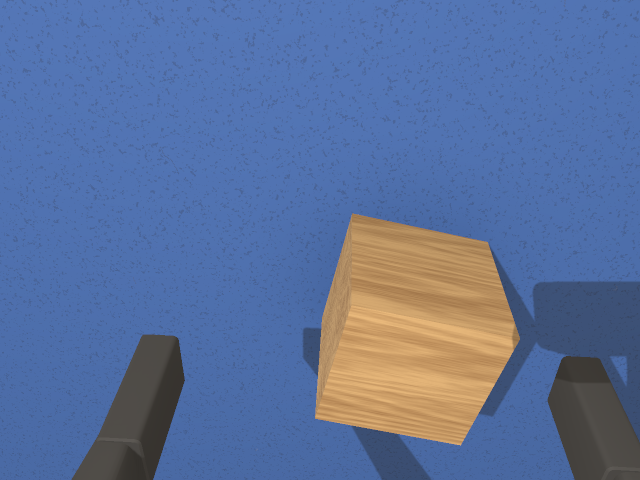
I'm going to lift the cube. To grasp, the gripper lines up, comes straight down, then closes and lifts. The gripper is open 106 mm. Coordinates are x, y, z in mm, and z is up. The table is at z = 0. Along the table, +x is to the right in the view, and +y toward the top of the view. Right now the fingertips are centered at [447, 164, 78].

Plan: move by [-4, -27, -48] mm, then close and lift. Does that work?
Yes.

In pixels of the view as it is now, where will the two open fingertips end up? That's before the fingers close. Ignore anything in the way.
[213, 320] and [492, 334]

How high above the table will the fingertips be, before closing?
31 mm

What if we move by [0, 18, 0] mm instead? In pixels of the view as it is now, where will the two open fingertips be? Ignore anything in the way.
[173, 312] and [568, 332]

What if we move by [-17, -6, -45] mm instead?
[169, 277] and [466, 292]
